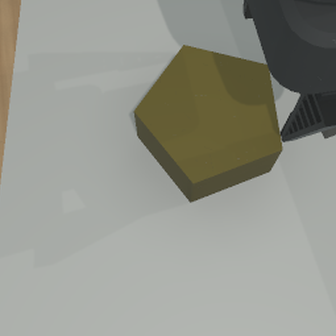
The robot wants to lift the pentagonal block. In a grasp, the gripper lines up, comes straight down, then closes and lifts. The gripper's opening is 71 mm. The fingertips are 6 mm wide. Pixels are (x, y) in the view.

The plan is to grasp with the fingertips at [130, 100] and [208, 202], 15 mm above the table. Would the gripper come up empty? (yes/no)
no
